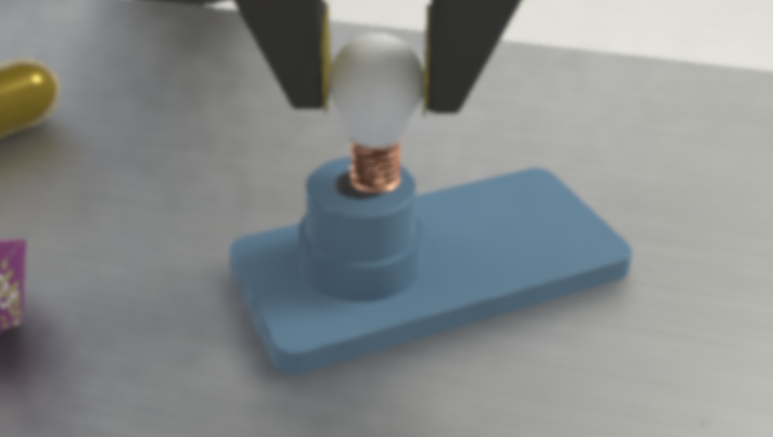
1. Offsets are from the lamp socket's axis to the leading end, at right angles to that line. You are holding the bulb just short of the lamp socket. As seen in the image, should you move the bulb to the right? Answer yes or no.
No
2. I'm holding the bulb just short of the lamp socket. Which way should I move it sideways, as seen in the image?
Left.
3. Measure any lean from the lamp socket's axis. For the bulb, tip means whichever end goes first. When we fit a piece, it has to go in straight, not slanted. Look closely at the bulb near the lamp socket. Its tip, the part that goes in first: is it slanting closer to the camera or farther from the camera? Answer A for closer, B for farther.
A
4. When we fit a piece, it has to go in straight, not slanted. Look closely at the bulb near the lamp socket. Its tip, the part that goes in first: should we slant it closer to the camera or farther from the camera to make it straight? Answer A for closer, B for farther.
B
